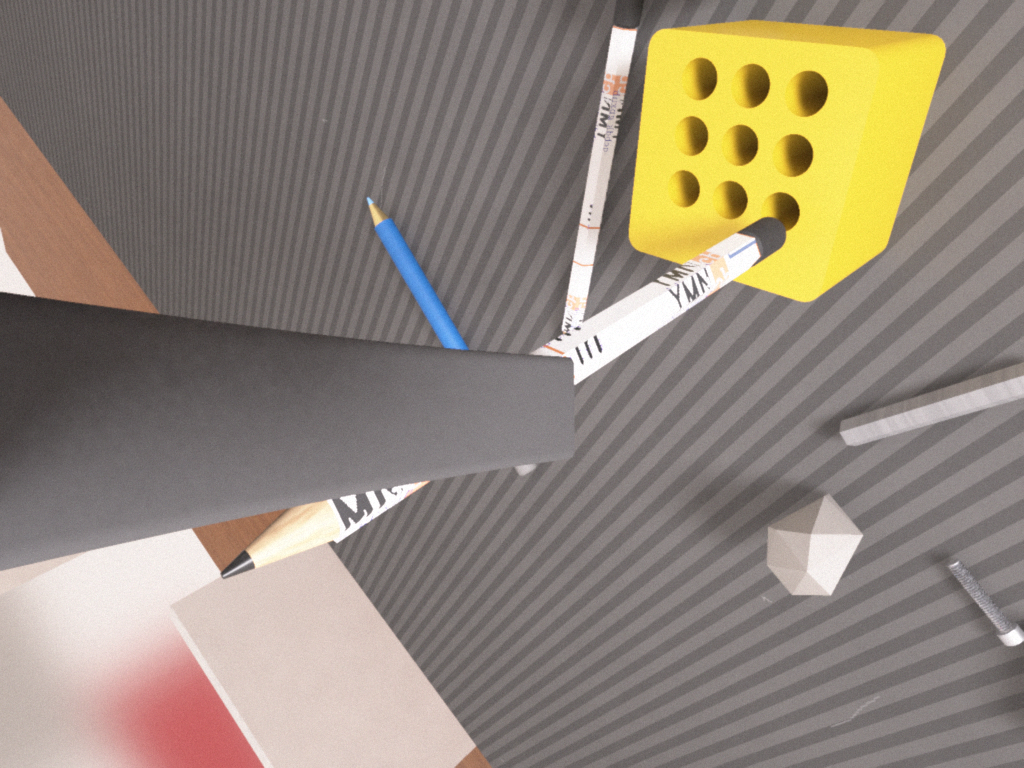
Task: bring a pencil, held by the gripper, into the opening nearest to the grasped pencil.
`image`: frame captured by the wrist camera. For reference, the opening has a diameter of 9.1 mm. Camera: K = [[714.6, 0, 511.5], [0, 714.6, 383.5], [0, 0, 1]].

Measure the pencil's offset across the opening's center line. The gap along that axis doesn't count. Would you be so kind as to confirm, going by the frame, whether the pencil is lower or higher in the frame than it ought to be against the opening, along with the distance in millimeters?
Lower, 3 mm
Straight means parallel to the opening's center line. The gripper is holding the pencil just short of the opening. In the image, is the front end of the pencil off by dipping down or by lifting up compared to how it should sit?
up
